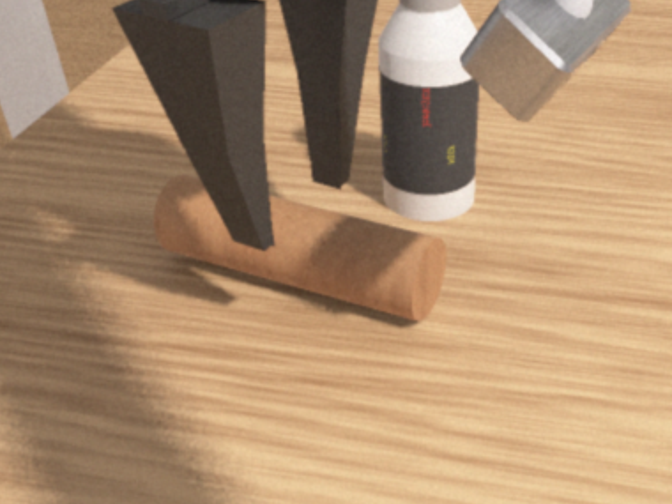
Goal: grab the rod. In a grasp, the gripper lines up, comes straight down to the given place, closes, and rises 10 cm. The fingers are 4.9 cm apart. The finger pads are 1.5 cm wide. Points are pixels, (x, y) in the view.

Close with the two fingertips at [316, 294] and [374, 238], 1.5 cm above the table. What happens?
It's held firmly, and lifts cleanly.
